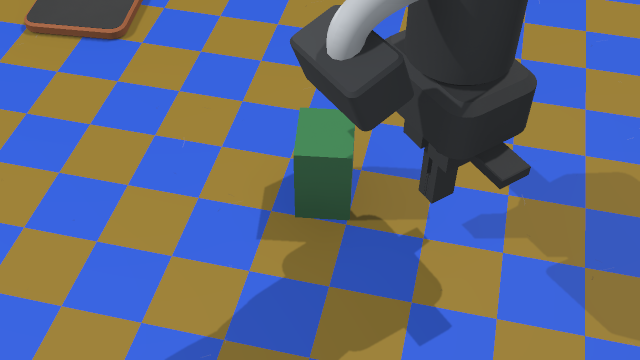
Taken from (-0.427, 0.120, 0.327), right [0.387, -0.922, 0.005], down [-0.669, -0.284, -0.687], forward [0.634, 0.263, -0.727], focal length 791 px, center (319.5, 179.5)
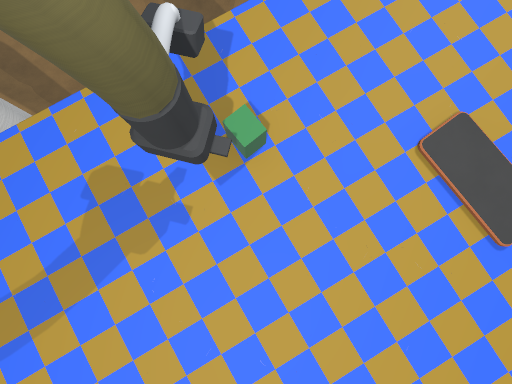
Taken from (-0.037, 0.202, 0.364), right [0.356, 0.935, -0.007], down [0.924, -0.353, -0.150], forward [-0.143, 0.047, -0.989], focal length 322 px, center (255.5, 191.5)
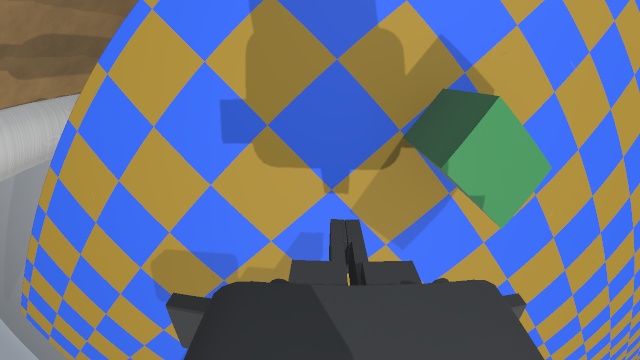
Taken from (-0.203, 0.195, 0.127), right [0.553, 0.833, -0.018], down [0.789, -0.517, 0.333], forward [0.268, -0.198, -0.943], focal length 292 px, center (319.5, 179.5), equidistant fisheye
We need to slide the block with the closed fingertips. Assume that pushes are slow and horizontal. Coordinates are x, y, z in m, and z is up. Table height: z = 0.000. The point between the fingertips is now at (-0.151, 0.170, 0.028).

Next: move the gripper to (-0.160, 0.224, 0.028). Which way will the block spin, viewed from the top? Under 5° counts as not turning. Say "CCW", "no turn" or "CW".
CW
